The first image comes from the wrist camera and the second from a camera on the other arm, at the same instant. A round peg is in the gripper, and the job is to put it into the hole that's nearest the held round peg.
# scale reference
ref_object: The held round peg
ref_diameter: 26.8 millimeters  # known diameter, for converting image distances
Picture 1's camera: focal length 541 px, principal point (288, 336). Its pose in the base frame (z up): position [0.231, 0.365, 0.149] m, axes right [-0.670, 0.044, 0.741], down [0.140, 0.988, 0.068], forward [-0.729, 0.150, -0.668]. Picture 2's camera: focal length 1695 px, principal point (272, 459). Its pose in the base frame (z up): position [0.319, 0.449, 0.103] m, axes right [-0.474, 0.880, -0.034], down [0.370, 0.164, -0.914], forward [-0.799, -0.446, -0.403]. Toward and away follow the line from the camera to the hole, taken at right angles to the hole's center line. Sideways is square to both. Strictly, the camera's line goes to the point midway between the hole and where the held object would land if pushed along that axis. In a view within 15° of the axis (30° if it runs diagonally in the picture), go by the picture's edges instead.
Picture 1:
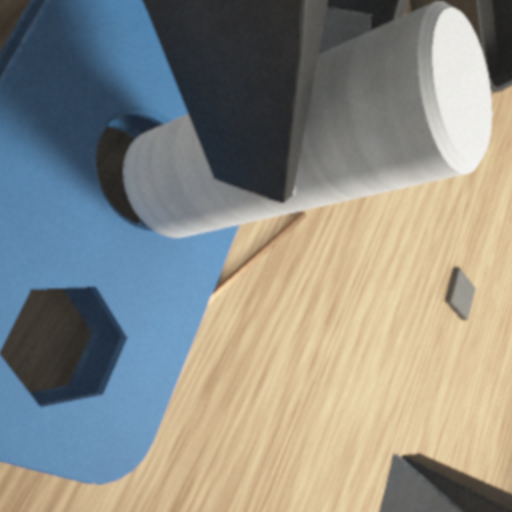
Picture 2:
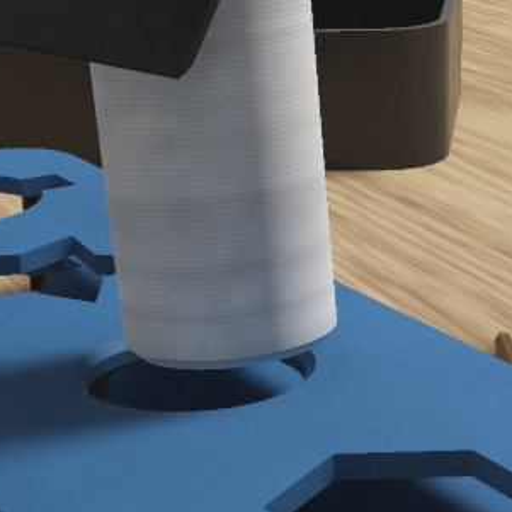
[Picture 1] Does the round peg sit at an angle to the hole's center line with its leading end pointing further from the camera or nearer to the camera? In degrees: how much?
3° nearer
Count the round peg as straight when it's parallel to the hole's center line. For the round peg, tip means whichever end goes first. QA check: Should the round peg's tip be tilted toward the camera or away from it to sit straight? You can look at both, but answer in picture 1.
The tip should be tilted 3° away from the camera.
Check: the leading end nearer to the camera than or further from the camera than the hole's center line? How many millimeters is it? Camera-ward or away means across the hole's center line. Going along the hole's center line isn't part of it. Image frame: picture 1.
1.4 mm further
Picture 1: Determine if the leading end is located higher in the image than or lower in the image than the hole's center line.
lower
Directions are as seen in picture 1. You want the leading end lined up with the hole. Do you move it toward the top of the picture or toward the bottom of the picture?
up
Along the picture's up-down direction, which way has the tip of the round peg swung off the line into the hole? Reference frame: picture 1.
Downward
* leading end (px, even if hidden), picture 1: (165, 186)
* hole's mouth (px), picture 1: (149, 170)
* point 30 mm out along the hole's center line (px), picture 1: (227, 151)
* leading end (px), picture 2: (231, 341)
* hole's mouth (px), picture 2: (194, 365)
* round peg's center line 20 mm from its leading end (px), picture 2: (215, 184)
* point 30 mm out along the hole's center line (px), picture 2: (181, 130)
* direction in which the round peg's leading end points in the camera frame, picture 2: [0.09, 0.94, 0.33]
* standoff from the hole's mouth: 3.0 mm
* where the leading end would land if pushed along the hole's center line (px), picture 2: (232, 364)
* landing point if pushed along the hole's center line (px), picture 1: (158, 187)
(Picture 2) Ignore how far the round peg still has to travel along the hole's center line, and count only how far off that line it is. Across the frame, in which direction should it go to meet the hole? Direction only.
left
